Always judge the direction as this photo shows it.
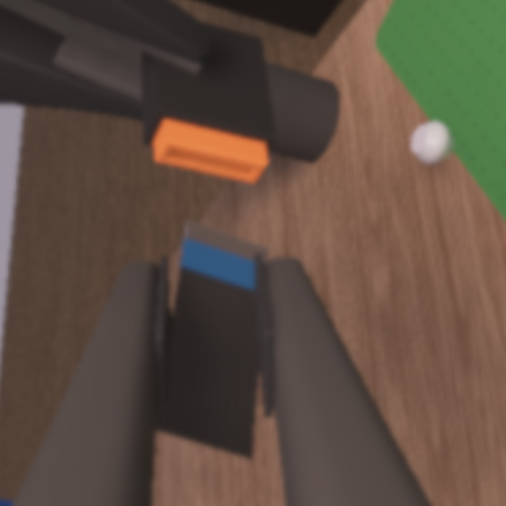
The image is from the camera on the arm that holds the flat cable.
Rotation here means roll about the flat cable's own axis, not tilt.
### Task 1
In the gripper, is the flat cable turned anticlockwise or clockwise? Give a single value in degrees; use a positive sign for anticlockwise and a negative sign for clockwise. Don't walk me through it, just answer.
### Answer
-22
